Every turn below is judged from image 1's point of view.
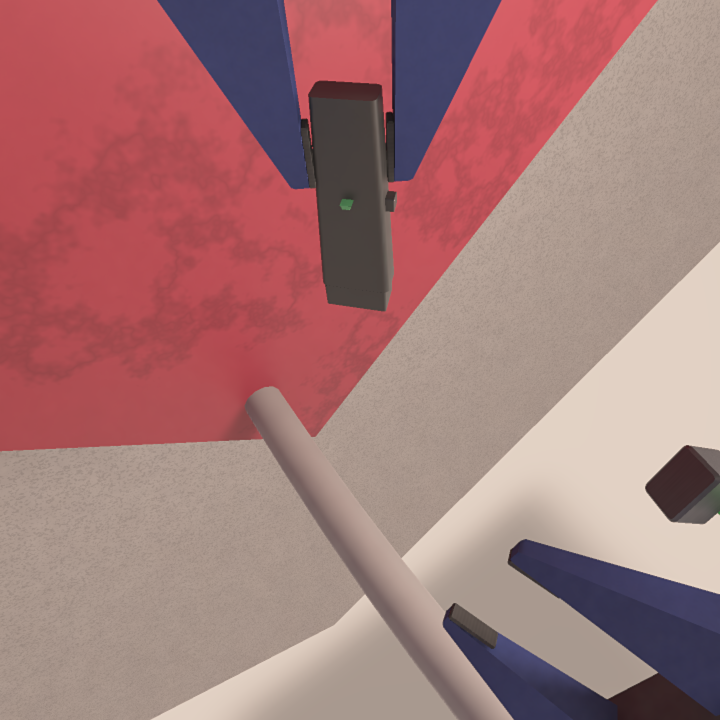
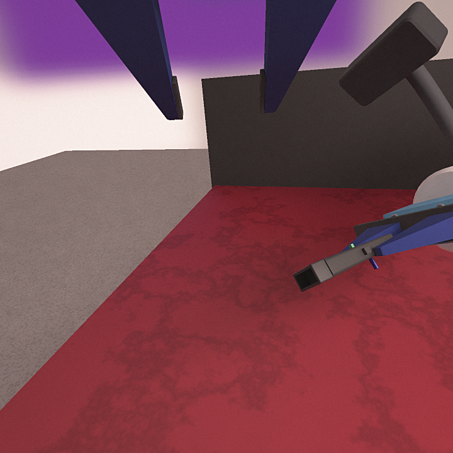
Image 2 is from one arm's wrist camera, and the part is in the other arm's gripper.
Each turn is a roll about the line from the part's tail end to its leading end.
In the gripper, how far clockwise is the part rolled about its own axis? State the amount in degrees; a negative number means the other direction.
15.8
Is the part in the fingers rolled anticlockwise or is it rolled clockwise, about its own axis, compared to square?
Clockwise
